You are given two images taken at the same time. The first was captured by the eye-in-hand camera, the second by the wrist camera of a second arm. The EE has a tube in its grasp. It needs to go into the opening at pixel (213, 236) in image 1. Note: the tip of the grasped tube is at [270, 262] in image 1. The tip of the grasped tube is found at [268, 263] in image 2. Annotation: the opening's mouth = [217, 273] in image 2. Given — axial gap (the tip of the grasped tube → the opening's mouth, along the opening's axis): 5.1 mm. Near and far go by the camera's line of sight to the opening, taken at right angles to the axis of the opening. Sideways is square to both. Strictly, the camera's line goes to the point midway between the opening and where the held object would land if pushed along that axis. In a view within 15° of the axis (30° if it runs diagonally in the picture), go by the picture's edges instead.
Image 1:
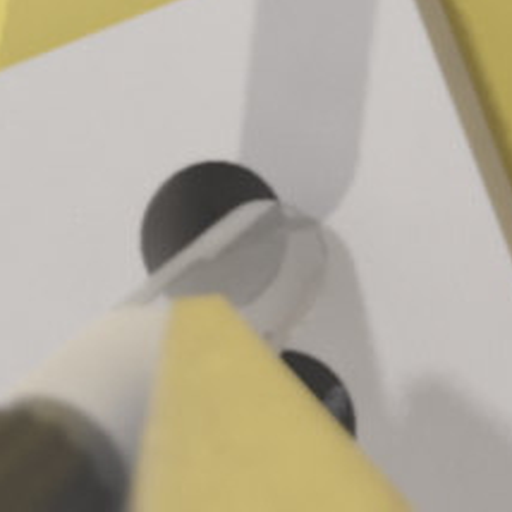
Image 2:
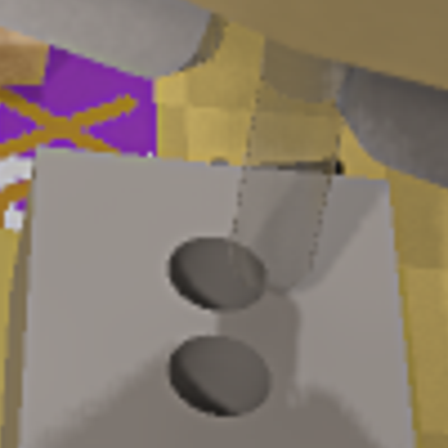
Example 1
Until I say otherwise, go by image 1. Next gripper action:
Swing the tube's back end 6 deg right, pivoting on its tip. Move the tube 5.0 mm left. Then guide it straight in.
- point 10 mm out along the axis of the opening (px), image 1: [185, 271]
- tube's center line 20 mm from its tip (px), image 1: [181, 352]
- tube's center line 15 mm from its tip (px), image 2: [289, 162]
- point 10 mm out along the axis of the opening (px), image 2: [237, 212]
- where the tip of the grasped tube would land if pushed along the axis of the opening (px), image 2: [257, 294]
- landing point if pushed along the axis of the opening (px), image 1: [280, 245]
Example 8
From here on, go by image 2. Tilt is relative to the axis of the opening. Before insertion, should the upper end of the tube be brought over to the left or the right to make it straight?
right
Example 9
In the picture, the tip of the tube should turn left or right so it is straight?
left
